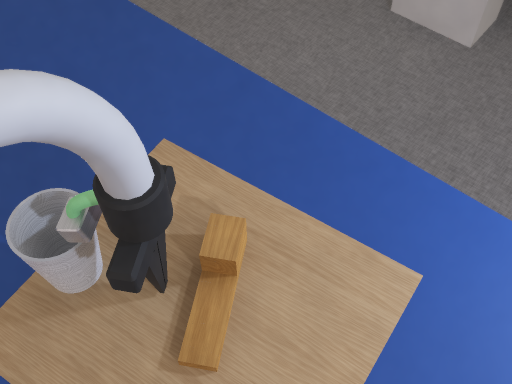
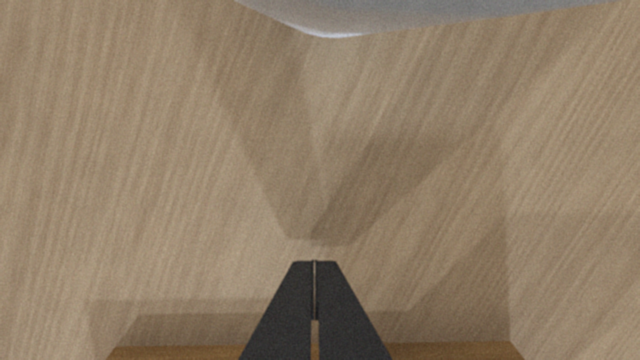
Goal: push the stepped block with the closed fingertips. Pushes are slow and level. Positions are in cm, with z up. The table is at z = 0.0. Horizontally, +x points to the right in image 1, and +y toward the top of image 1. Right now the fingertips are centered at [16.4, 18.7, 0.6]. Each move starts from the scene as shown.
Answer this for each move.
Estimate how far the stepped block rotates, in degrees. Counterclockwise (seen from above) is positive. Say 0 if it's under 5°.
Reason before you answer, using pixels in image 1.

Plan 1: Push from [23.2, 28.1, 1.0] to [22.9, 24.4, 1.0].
Center of mass: [219, 270]
Path: [227, 213] to [224, 240]
Looking along the push, its line passes 0.1 cm left of the center of mass.
That leaves almost no lever to turn it.
Answer: 0

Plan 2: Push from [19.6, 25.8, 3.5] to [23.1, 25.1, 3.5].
Center of mass: [219, 270]
Path: [194, 219] to [225, 223]
Looking along the push, its line passes 5.1 cm left of the center of mass.
Pushing on the left turns it clockwise.
Answer: -12

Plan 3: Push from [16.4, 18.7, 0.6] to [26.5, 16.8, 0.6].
Center of mass: [219, 270]
Path: [164, 287] to [255, 302]
Looking along the push, its line passes 2.5 cm right of the center of mass.
Pushing on the right turns it counterclockwise.
Answer: 53

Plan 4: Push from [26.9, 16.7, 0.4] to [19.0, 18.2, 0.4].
Center of mass: [219, 270]
Path: [259, 304] to [187, 291]
Looking along the push, its line passes 2.5 cm left of the center of mass.
Pushing on the left turns it clockwise.
Answer: -44

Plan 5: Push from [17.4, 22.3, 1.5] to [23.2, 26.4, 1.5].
Center of mass: [219, 270]
Path: [174, 254] to [227, 223]
Looking along the push, its line passes 4.8 cm left of the center of mass.
Pushing on the left turns it clockwise.
Answer: -13
